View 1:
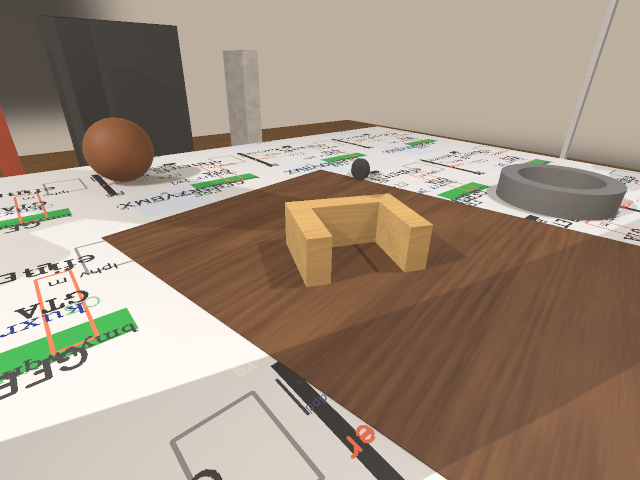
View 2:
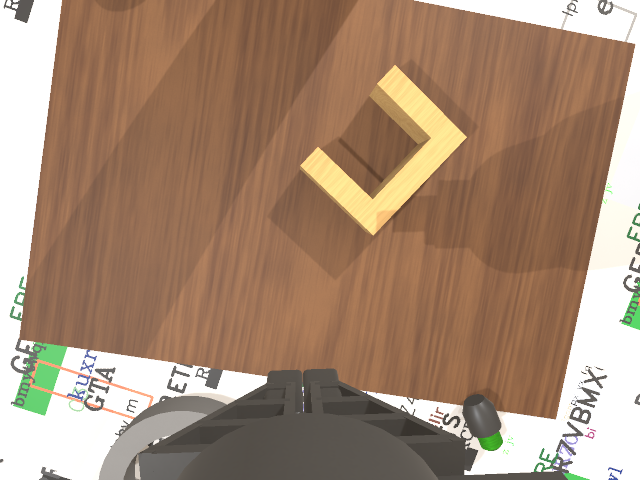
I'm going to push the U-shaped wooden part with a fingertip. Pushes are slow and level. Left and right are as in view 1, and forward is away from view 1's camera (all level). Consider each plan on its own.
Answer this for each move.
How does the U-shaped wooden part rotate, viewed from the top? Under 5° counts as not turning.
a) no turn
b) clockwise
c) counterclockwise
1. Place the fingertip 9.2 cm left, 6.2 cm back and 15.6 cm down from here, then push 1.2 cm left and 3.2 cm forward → b
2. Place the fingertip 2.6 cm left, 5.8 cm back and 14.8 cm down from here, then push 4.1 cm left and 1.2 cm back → b
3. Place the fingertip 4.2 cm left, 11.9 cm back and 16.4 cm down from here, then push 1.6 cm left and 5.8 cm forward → c
